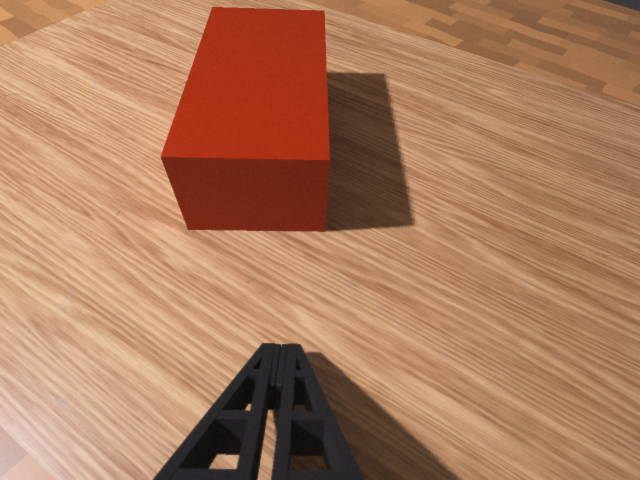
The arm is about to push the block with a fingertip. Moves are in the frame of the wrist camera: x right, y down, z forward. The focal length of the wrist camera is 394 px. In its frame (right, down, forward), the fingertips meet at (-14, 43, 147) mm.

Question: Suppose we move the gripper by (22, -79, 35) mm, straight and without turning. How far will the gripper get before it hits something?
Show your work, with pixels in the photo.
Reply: Path of the gripper's tip: (281, 355) to (335, 162)
Height above the table: 5 mm to 25 mm
After 64 mm, a finger hits the block at (309, 198).
Answer: About 64 mm
